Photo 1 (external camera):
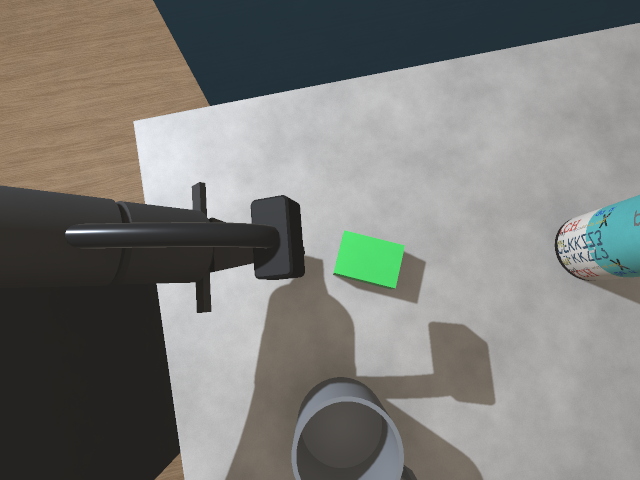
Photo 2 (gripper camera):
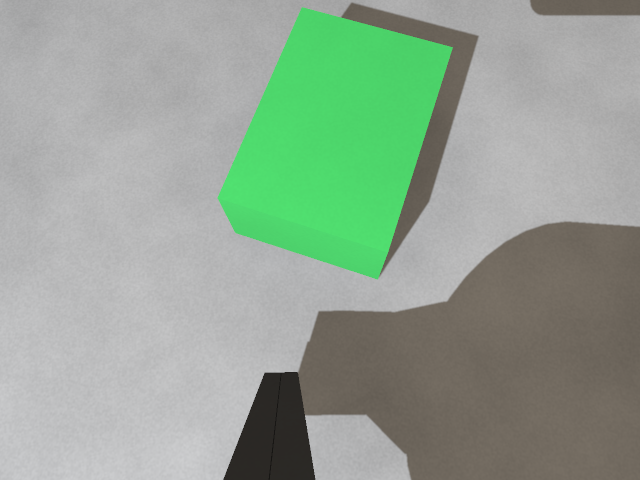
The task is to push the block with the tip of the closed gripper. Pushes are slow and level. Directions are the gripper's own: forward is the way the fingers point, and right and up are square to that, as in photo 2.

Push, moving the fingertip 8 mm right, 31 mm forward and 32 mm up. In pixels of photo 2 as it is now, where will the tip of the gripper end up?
[314, 206]

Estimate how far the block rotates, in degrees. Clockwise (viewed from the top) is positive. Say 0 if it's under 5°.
0

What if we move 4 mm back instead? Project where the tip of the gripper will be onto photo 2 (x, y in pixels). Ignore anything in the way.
[281, 403]

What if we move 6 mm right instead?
[310, 389]

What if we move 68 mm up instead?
[263, 81]

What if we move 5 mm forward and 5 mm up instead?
[283, 357]
